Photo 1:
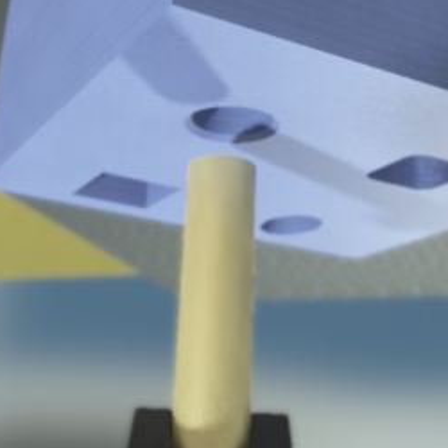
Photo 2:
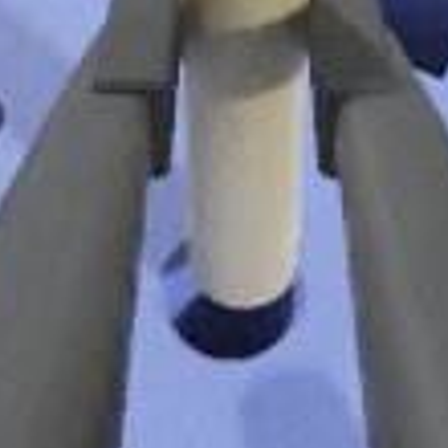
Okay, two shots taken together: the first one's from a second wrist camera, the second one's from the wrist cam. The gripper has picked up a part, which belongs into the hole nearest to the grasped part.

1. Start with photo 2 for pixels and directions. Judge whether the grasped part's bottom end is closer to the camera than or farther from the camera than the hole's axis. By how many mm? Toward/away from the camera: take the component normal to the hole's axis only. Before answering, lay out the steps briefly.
Photo 2: tip at (243, 256), hole at (231, 293)
Photo 1: tip at (222, 167), hole at (231, 125)
Let g be the gap along the axis, d the offset away from photo 2's camera, and s the offset to the right in photo 2
s ≈ 1.3 mm
In photo 2 it looks 3.5 mm out along the axis: 0.47 g + 0.88 d - 0.01 s = 3.5
In photo 1 it looks 6.7 mm out along the axis: 0.92 g + 0.38 d = 6.7
Solving: g = 7.2 mm, d = 0.1 mm
Answer: farther, 0.1 mm
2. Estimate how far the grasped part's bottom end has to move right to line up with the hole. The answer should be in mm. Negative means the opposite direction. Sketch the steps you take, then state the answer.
Tip at (243, 256), hole at (231, 293)
Gap along the axis ≈ 7.2 mm
Pushed straight in, it lands at (243, 292)
Its miss has a component of 12.5 px right
Scale that way ≈ 9.65 px/mm
Offset = 12.5 / 9.65 = 1.3 mm
Answer: -1.3
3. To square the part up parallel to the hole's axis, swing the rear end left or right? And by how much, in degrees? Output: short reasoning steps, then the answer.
Tip at (243, 256)
30 mm back along its center line: (244, 98)
If it were straight, that would be at (243, 88)
The difference has a component of 0.5 px right
At about 11.08 px/mm, that's 0.5 / 11.08 = 0.0 mm
Its rear end leans asin(0.0 / 30) = 0° that way
Answer: 0°
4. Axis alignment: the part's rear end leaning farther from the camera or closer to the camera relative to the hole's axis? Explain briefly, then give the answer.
Tip at (243, 256)
30 mm back along its center line: (244, 98)
If it were straight, that would be at (243, 88)
The difference has a component of 10.6 px closer to the camera
At about 9.51 px/mm, that's 10.6 / 9.51 = 1.1 mm
Its rear end leans asin(1.1 / 30) = 2° that way, so its tip points farther from the camera
Answer: closer
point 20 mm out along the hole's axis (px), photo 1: (227, 246)
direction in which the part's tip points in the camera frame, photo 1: [0.04, -0.89, 0.46]
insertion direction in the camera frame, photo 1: [0.04, -0.90, 0.43]
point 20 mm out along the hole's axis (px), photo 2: (230, 191)
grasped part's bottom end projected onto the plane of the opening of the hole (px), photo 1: (223, 125)
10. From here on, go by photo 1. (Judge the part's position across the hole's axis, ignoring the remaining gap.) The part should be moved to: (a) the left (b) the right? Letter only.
b
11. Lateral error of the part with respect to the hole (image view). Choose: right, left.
Left
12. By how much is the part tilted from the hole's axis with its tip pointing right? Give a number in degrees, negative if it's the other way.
0
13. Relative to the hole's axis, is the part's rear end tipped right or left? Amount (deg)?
0°
